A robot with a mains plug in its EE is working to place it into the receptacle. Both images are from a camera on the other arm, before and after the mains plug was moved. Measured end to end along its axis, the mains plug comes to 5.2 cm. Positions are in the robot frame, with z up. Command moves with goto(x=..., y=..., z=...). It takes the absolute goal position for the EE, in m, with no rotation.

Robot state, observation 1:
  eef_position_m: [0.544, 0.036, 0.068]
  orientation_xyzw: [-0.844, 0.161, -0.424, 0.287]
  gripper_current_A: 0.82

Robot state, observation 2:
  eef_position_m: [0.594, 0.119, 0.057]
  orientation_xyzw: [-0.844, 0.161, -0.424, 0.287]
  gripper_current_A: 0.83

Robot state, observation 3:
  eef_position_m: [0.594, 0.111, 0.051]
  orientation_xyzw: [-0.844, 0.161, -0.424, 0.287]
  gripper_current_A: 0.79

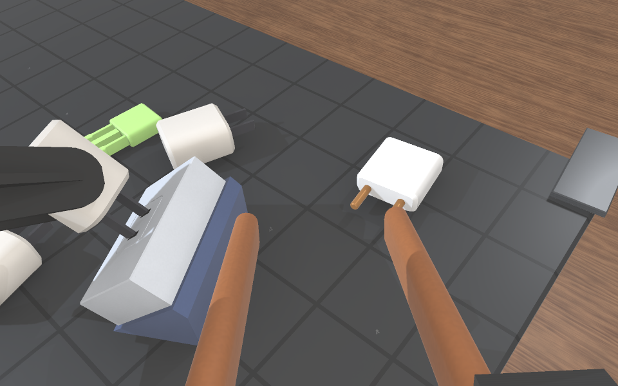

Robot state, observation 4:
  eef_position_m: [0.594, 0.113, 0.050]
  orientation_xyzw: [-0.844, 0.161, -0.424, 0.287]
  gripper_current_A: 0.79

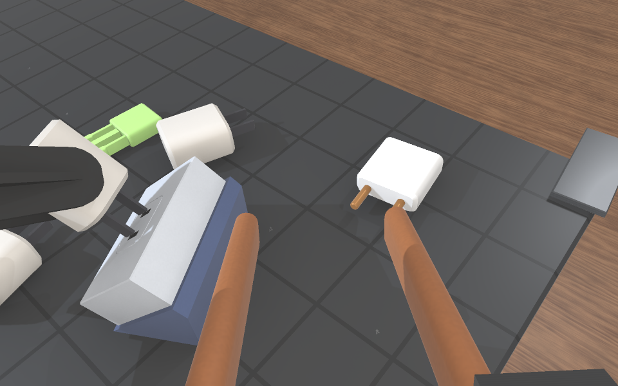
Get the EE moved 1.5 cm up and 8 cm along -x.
goto(x=0.514, y=0.113, z=0.065)
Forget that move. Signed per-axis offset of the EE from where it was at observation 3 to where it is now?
[0.000, 0.002, -0.001]
